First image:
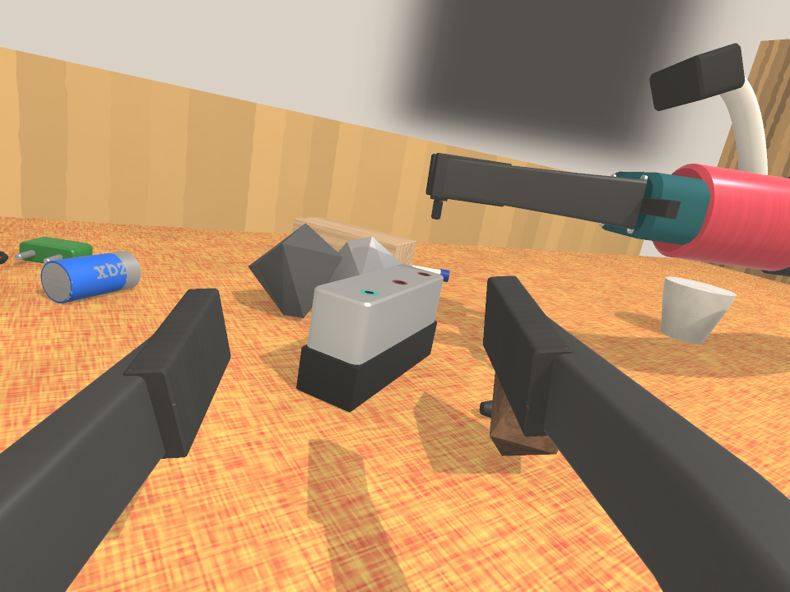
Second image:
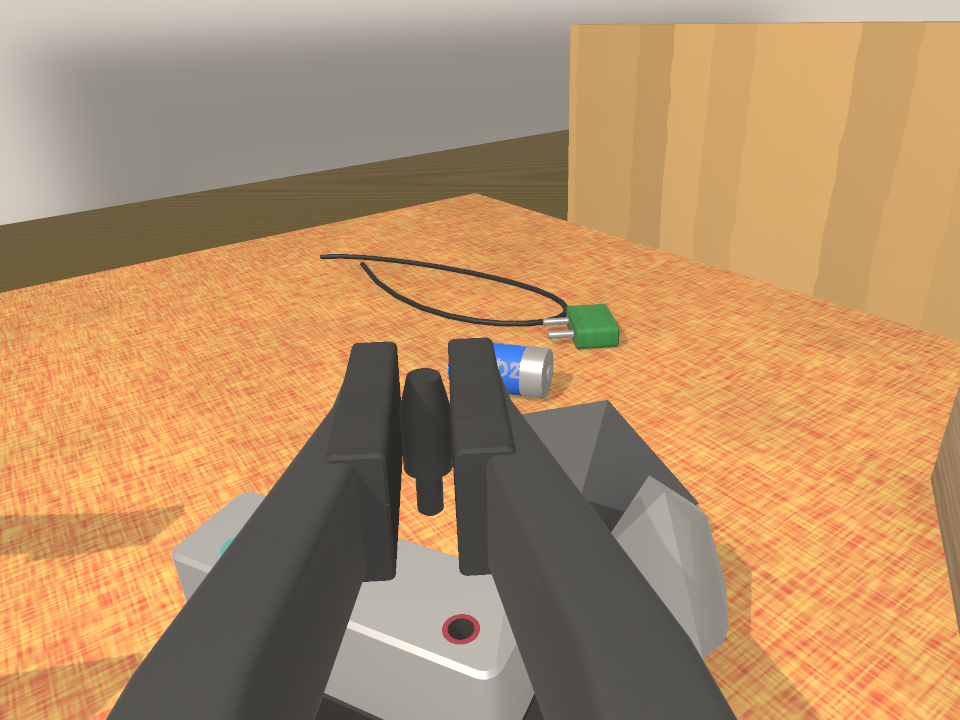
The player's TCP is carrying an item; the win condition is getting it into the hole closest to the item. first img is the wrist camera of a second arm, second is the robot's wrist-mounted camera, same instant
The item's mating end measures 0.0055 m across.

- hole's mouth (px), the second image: (461, 629)
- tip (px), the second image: (430, 510)
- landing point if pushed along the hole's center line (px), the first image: (424, 275)
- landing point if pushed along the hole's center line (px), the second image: (441, 628)

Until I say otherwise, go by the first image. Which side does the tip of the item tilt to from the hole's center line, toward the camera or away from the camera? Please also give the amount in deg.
toward, 1.3°

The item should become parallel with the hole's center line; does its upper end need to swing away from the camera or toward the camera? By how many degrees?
toward, 1.3°

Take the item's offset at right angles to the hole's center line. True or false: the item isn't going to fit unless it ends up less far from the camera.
False

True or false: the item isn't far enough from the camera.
True
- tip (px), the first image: (435, 219)
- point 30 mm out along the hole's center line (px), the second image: (453, 527)

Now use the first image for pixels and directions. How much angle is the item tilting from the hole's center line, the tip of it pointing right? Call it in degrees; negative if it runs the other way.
2.1
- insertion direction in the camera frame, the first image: [-0.17, 0.95, 0.27]
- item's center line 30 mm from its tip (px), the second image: (423, 381)
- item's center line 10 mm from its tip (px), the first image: (438, 201)
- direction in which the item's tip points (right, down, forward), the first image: [-0.14, 0.96, 0.25]
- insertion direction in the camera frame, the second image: [0.04, 0.89, 0.45]
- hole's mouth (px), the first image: (424, 274)
